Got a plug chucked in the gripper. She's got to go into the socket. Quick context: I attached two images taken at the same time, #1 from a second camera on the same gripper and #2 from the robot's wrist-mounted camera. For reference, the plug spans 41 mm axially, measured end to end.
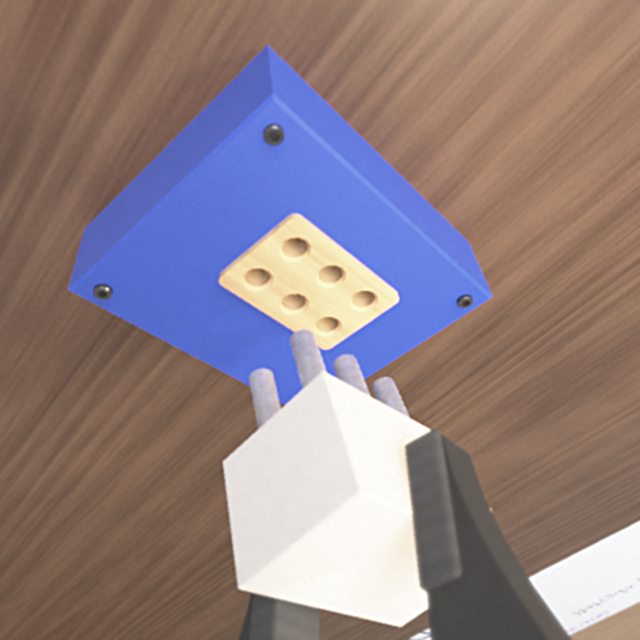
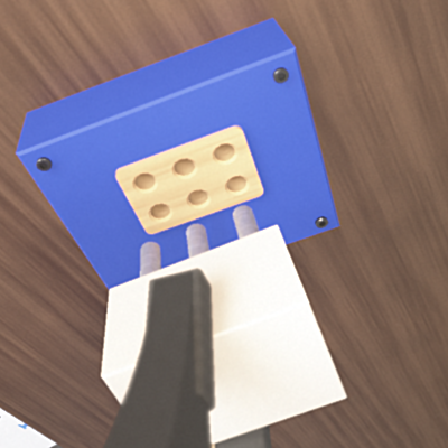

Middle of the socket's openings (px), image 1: x=312, y=290
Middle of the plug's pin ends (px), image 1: x=324, y=381
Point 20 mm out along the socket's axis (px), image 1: x=321, y=355
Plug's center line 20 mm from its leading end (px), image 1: x=349, y=460
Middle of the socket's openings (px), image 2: x=191, y=184
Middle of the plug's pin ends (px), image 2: x=205, y=250
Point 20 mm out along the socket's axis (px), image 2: x=201, y=231
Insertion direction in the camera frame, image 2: [-0.12, -0.56, 0.82]
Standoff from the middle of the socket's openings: 27.1 mm
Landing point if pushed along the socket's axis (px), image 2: x=191, y=184
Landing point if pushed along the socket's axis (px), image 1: x=311, y=290
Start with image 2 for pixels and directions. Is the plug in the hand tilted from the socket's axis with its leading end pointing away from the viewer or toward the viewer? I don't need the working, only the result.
Away
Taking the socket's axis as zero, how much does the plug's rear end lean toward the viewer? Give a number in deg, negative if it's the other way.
9
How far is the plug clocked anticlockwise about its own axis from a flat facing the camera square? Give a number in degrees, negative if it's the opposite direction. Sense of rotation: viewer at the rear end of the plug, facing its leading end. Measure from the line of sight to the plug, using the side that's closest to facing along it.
14
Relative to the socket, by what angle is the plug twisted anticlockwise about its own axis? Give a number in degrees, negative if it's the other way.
2
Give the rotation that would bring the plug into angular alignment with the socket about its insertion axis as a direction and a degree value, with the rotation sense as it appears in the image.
clockwise 2 deg
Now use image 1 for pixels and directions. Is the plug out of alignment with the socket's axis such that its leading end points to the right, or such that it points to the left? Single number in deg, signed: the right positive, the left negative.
-7
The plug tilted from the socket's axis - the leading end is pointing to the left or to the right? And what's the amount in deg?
7° left
